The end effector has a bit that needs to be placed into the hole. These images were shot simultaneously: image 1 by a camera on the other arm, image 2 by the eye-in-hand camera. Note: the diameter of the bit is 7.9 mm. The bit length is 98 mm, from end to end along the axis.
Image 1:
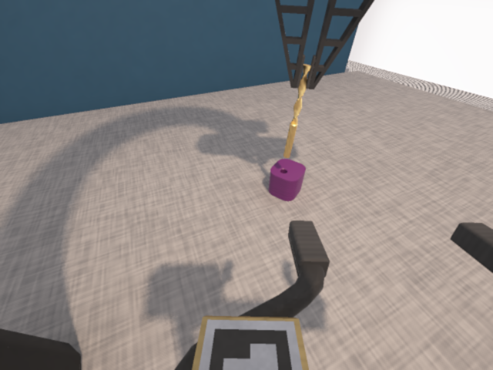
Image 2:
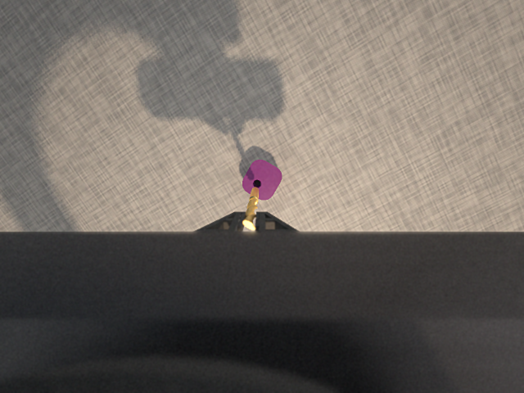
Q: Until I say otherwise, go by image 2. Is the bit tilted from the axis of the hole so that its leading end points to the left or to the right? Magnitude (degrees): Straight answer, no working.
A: left, 2.4°
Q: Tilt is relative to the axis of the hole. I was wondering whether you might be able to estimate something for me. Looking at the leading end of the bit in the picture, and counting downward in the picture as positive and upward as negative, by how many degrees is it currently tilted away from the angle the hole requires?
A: -4.1°
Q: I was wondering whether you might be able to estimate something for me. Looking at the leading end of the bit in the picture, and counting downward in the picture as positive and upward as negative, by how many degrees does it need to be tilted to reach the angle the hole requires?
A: +4.1°
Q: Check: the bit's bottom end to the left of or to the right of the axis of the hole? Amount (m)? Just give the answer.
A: left, 0.0001 m
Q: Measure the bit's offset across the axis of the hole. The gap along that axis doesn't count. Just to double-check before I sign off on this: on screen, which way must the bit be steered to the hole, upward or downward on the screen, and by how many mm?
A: Upward, 5.0 mm
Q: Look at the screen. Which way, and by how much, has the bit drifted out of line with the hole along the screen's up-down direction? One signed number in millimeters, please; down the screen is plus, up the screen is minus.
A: +5.0 mm
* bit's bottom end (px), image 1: (286, 156)
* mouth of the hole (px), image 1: (283, 170)
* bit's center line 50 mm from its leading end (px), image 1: (295, 117)
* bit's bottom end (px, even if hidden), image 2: (255, 190)
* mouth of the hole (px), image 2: (256, 183)
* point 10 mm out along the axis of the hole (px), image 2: (256, 184)
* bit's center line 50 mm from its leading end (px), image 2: (253, 203)
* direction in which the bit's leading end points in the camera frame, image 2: [0.00, -0.22, 0.97]
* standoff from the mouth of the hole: 0.0257 m
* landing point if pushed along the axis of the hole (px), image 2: (256, 188)
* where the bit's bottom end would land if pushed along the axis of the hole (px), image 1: (283, 173)
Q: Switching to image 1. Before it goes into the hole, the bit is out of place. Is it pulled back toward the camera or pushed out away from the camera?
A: Pulled back
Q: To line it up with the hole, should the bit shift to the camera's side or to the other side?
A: the other side
